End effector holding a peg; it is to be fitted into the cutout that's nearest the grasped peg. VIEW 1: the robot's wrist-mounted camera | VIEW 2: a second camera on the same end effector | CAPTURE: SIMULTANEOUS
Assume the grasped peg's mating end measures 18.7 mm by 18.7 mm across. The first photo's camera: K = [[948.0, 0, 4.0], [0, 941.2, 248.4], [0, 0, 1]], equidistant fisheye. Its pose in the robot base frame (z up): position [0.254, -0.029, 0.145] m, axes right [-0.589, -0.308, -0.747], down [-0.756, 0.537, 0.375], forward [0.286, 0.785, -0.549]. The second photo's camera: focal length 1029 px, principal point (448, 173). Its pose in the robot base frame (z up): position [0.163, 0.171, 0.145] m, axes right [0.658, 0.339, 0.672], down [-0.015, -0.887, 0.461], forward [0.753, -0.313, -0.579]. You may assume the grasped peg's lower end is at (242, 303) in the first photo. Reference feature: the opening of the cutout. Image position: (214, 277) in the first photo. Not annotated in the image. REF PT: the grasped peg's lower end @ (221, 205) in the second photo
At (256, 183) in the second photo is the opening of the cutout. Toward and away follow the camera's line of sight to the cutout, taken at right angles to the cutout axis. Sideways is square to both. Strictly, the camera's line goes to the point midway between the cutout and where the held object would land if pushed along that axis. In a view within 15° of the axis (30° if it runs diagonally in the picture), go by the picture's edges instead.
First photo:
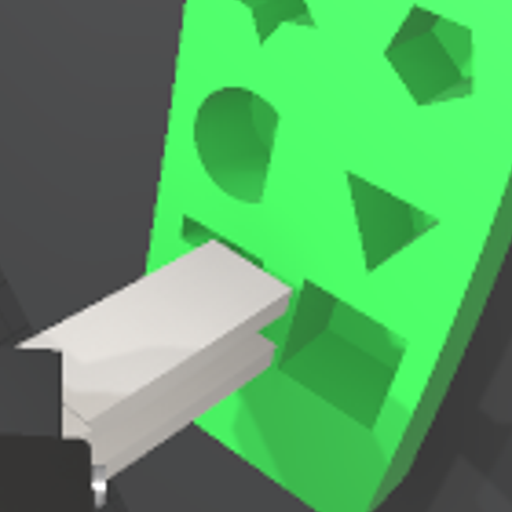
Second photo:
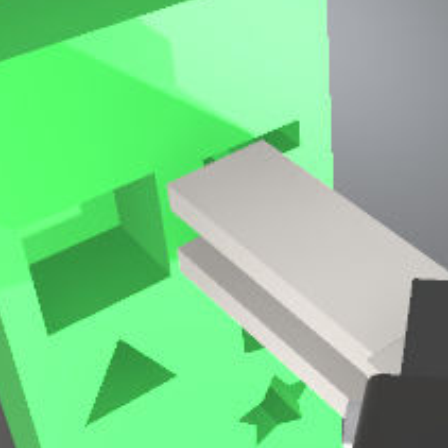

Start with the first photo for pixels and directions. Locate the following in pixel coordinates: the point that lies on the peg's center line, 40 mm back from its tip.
(87, 399)
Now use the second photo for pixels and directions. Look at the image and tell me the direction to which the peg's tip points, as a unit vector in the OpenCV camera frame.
[-0.70, -0.44, 0.56]
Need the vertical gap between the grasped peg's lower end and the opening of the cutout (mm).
1.7 mm
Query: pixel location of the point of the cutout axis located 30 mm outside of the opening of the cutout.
(363, 272)
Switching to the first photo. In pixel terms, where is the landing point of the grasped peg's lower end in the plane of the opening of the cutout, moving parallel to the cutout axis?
(247, 299)
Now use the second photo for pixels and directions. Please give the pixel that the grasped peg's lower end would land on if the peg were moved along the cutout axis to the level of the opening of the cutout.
(216, 200)
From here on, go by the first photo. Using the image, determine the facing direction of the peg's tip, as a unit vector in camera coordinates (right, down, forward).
[0.77, -0.36, 0.52]
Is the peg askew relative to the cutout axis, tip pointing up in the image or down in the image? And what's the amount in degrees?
Down, 2 deg
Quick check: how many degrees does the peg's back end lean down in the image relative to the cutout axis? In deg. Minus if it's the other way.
-2
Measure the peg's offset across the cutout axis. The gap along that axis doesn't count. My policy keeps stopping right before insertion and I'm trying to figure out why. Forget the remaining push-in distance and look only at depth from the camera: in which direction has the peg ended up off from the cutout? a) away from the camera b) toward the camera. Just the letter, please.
b
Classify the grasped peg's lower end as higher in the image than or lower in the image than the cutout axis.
Lower
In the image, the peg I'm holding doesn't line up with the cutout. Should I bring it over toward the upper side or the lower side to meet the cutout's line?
upper
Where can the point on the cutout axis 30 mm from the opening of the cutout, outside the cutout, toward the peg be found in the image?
(107, 345)
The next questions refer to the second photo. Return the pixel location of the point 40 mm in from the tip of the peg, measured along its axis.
(378, 330)
